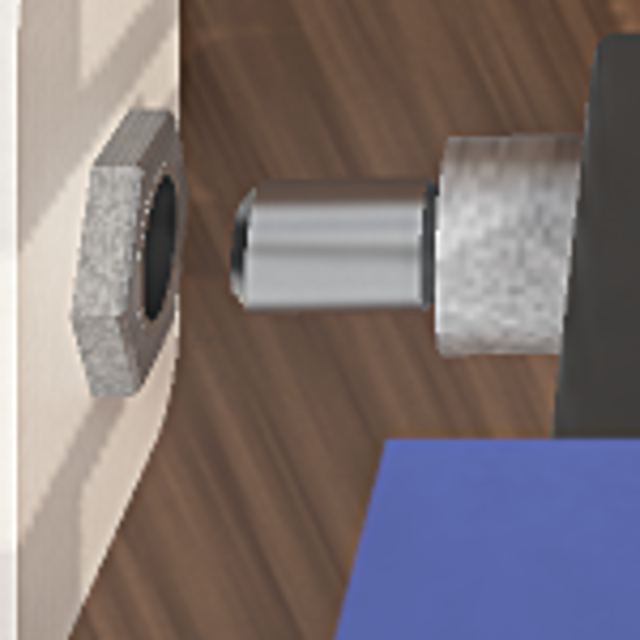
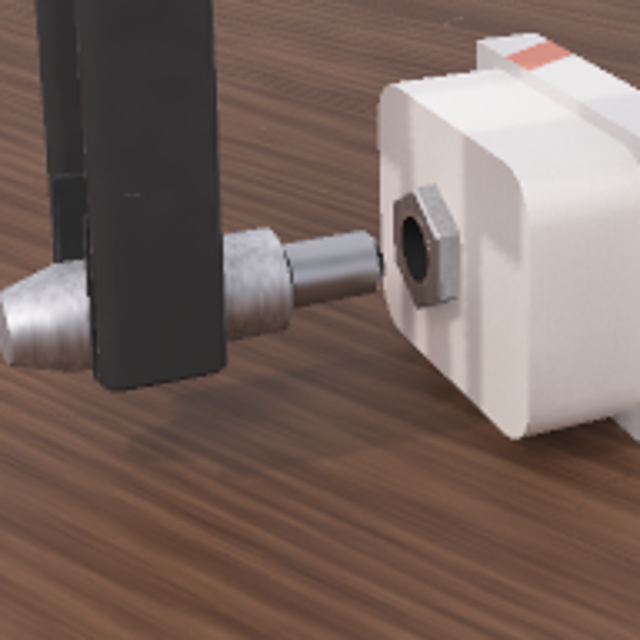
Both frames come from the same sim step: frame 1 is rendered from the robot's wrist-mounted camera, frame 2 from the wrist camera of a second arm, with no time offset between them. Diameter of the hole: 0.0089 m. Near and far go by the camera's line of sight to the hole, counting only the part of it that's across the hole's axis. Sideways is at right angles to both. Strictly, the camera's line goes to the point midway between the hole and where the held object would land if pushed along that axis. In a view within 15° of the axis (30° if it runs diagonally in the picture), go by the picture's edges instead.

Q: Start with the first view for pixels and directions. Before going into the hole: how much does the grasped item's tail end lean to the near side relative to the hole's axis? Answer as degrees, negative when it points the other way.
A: 0
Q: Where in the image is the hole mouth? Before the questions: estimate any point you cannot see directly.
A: (159, 247)
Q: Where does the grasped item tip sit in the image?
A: (240, 246)
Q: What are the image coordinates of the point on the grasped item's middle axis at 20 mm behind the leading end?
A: (534, 241)
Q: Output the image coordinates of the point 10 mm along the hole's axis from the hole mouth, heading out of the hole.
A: (307, 246)
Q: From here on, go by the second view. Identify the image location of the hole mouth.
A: (414, 249)
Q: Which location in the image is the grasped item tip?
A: (376, 260)
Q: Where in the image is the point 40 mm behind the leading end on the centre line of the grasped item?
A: (69, 317)
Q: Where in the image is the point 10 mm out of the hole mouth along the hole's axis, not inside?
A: (343, 262)
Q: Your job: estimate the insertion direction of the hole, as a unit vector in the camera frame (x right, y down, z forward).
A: [0.89, -0.15, 0.44]
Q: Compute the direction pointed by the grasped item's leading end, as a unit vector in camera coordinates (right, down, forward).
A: [0.88, -0.15, 0.45]
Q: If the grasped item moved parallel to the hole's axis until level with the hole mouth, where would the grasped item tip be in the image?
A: (413, 253)
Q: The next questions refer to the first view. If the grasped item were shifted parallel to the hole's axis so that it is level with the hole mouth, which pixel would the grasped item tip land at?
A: (162, 247)
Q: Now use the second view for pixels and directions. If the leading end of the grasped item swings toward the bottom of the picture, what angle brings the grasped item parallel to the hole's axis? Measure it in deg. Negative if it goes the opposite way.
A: 0
